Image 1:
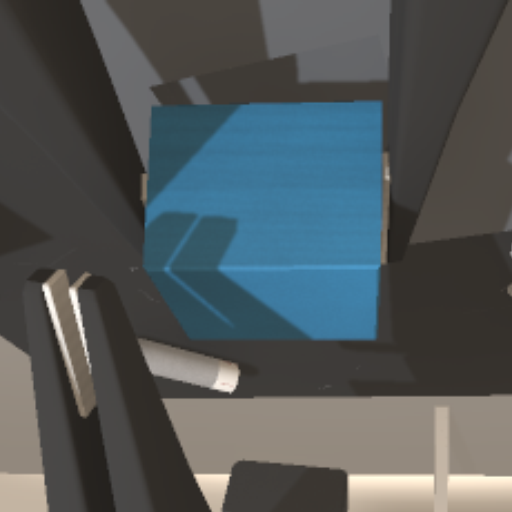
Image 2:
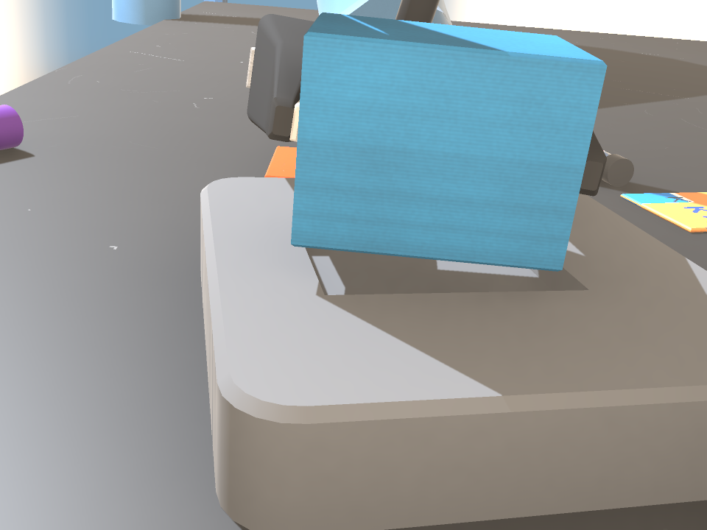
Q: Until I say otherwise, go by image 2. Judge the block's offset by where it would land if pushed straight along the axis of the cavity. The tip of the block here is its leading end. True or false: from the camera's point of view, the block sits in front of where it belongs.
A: True
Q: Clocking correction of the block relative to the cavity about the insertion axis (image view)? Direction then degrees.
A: CCW 14 deg
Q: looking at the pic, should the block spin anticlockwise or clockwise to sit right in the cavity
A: anticlockwise
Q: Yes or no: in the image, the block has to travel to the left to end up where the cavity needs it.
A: No
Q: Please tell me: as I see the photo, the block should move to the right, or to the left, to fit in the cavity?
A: To the right
